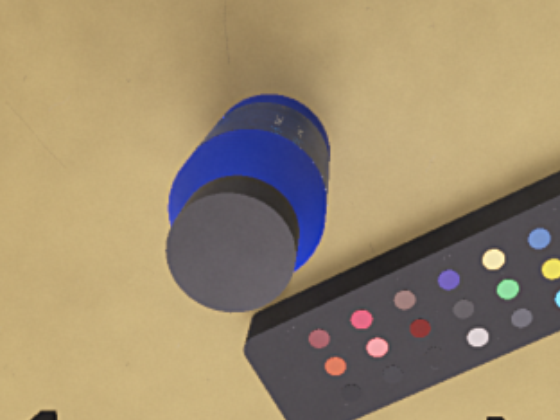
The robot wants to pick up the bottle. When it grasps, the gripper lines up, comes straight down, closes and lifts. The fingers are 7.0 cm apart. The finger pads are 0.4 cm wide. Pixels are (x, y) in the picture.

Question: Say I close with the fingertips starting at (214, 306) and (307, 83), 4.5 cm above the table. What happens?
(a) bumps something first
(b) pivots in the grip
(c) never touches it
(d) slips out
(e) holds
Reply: e
